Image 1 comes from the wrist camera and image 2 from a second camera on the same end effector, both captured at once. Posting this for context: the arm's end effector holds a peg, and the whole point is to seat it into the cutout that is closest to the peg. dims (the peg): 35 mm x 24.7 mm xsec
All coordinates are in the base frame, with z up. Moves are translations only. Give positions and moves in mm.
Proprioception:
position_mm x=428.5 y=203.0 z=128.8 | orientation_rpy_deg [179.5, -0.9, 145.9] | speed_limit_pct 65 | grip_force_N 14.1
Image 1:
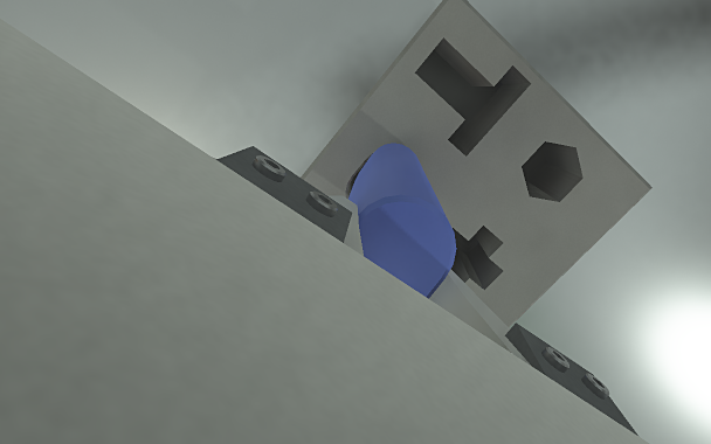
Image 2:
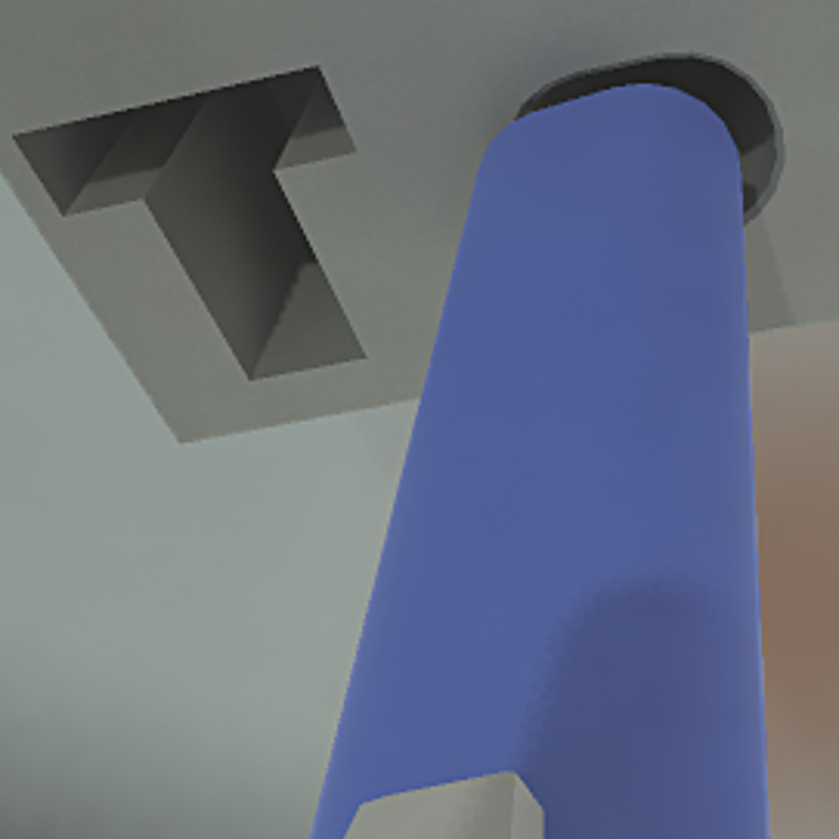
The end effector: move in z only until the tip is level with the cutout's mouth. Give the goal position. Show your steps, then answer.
Now at x=428.5 y=203.0 z=128.8
Move by x=0.0 y=0.0 z=-3.0
x: 428.5 + 0.0 = 428.5
y: 203.0 + 0.0 = 203.0
z: 128.8 - 3.0 = 125.8
Answer: x=428.5 y=203.0 z=125.8
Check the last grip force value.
14.1 N
